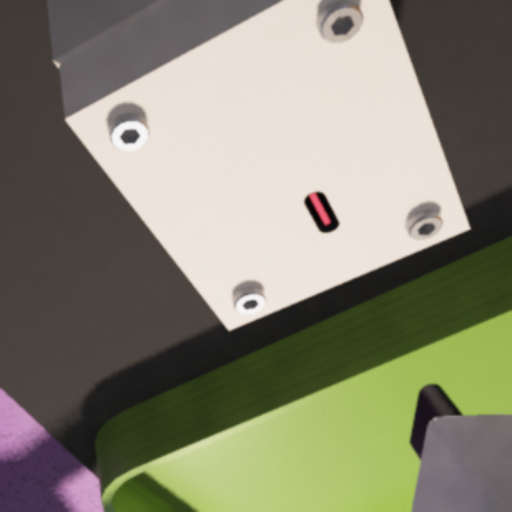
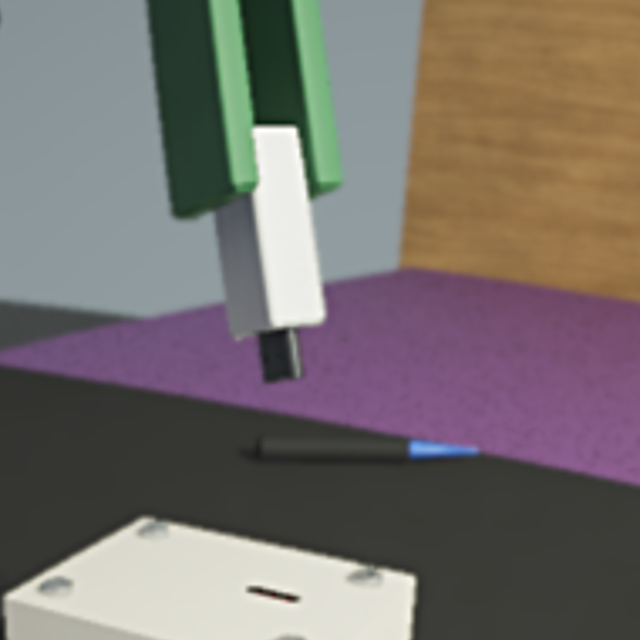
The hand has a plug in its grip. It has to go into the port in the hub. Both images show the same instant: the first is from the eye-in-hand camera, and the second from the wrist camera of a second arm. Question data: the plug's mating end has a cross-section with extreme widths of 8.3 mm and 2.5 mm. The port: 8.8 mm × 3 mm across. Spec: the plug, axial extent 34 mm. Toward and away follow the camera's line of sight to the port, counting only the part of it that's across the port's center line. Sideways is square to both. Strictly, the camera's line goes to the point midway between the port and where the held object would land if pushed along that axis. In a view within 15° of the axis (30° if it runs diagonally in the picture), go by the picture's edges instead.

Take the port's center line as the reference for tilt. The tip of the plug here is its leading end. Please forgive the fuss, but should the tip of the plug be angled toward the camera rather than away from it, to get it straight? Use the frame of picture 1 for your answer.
Yes
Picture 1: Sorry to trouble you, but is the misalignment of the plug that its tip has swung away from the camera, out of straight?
Yes
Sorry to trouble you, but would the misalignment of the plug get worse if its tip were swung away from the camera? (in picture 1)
Yes
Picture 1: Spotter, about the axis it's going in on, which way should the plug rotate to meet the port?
Counterclockwise
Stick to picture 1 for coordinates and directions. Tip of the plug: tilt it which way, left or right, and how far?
7° to the right
